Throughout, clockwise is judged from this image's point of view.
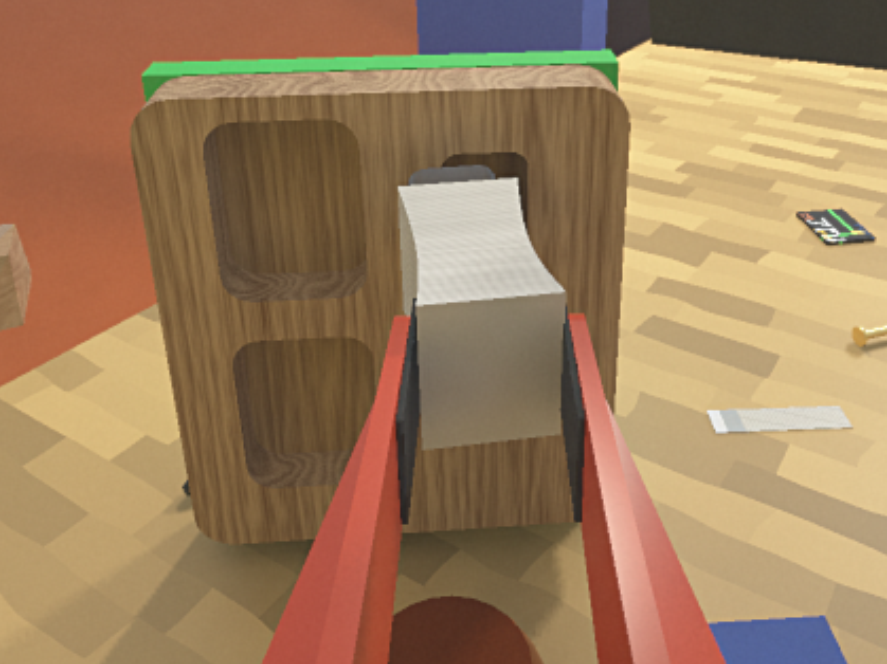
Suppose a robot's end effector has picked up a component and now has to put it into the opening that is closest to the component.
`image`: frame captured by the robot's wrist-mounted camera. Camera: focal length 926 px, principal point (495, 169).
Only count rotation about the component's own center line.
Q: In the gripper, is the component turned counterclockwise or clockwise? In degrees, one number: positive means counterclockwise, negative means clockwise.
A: 0
